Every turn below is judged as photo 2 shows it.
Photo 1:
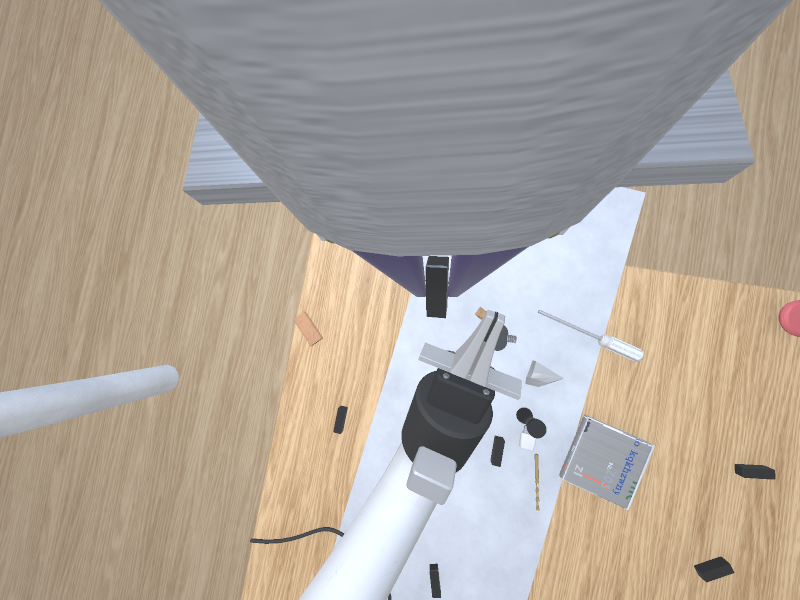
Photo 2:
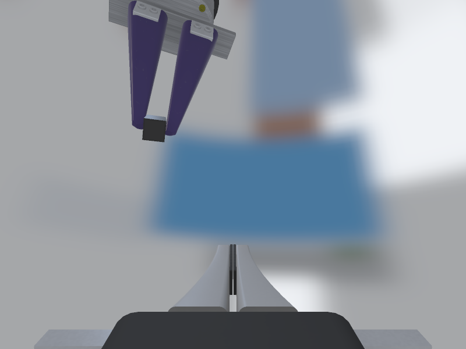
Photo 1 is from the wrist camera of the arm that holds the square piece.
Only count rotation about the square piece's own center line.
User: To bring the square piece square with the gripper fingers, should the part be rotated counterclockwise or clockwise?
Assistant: clockwise
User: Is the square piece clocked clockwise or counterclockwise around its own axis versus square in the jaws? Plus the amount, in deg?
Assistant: counterclockwise, 6 deg
